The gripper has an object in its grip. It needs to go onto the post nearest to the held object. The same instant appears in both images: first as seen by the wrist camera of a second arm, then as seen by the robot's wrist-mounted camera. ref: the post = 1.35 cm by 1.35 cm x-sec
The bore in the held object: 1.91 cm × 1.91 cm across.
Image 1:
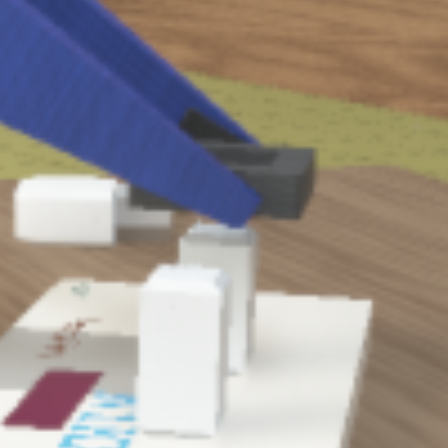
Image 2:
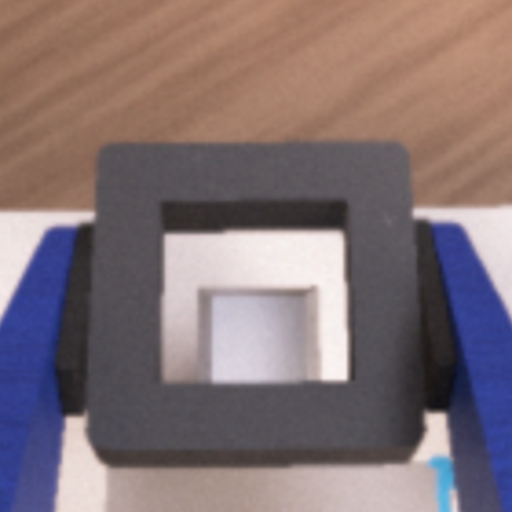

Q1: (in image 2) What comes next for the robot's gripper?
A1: It's lined up and straight, so slide it straight on.
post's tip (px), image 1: (219, 229)
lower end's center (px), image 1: (224, 198)
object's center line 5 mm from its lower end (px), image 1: (225, 173)
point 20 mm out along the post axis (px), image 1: (223, 125)
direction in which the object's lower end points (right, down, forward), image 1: [-0.05, 0.98, 0.20]
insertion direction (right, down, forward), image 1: [-0.05, 0.98, 0.19]
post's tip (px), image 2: (259, 339)
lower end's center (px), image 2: (254, 316)
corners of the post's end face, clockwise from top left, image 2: (212, 296), (304, 295), (306, 383), (212, 384)
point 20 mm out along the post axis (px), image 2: (259, 272)
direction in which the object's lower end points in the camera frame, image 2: [0.01, 0.46, 0.89]
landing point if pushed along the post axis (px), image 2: (254, 334)
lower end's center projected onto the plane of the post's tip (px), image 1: (222, 228)
